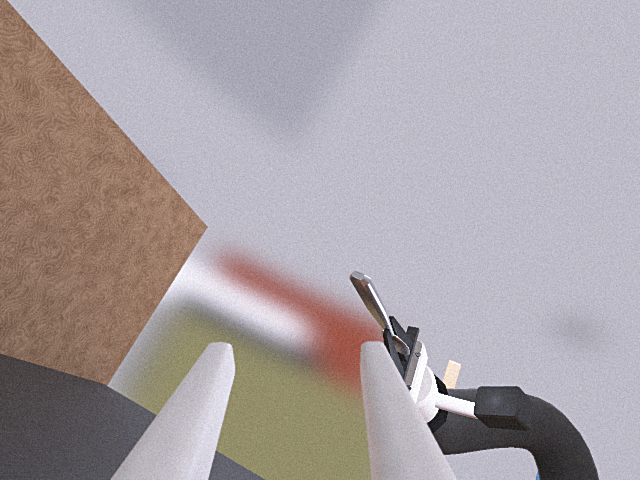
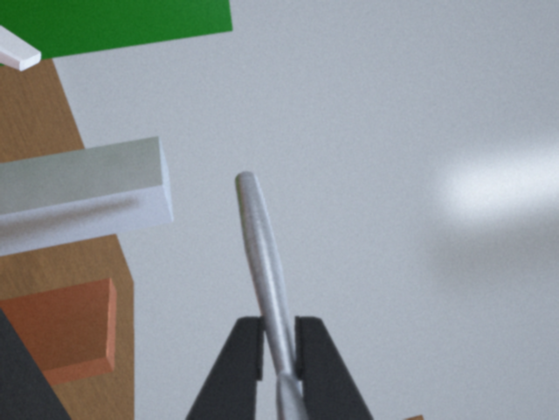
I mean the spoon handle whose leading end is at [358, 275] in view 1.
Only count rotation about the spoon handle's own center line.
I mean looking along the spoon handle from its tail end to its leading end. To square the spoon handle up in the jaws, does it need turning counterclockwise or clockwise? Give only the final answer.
clockwise

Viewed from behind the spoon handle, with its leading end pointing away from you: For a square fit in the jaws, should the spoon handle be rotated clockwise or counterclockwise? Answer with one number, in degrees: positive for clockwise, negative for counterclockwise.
16

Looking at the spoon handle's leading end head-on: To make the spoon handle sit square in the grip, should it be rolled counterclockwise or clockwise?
counterclockwise

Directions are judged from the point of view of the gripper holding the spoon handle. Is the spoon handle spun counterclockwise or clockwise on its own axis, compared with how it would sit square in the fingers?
counterclockwise
